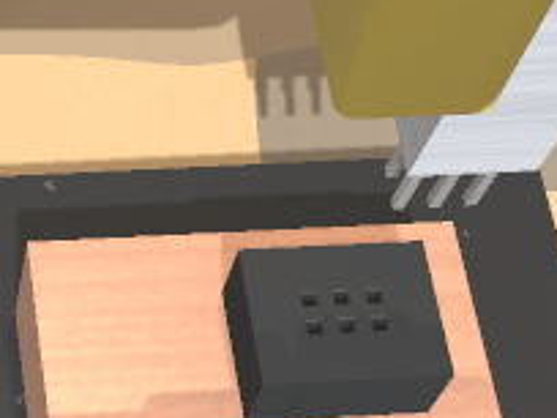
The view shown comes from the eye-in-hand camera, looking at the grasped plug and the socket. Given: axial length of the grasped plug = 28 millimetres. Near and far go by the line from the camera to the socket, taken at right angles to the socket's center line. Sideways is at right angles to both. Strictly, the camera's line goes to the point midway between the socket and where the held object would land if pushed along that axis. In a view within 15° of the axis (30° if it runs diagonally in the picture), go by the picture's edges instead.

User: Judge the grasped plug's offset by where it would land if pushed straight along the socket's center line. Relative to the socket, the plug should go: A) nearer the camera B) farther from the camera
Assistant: A
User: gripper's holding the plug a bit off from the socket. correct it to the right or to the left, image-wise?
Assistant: to the left
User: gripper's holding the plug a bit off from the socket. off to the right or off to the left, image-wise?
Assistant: to the right
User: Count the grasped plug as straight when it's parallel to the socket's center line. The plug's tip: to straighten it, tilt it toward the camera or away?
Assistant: Toward, by 3°.
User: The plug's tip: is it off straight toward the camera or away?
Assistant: Away, by 3°.
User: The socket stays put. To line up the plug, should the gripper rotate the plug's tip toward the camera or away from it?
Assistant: Rotate the tip 3° toward the camera.
